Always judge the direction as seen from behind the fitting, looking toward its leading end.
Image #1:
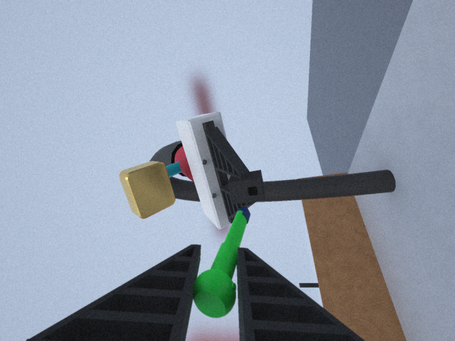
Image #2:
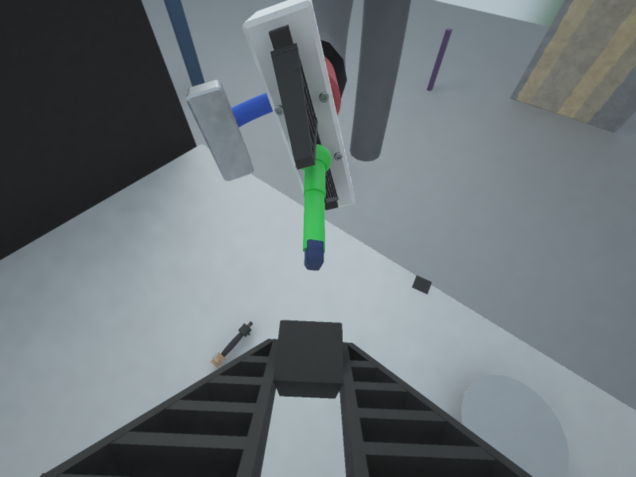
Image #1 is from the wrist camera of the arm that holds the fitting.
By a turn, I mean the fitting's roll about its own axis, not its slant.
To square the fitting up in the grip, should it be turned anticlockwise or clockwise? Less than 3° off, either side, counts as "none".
clockwise
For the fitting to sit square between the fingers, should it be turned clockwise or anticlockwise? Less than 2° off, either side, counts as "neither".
clockwise
